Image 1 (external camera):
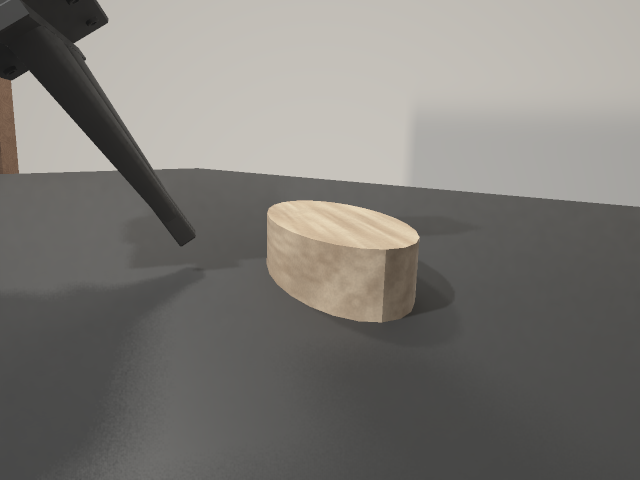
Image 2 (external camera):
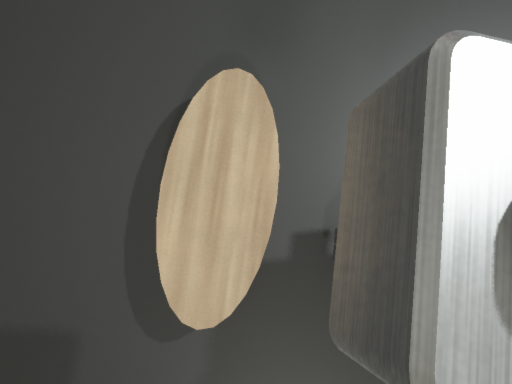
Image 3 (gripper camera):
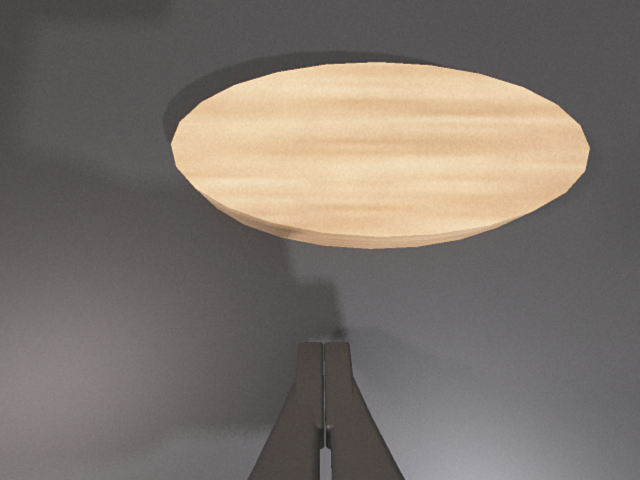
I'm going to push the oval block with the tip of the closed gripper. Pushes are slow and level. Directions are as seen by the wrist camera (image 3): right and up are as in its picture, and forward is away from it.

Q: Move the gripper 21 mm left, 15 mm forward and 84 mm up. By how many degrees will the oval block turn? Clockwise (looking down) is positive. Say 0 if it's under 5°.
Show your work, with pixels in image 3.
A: The push goes from [323, 351] to [259, 76].
In image 3, it goes mostly up.
The center of mass is at [374, 160].
The push's line passes left of the center of mass.
Pushing up, left of the center of mass, turns it clockwise.
Answer: 43

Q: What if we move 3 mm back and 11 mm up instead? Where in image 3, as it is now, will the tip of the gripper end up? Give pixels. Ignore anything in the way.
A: [322, 314]
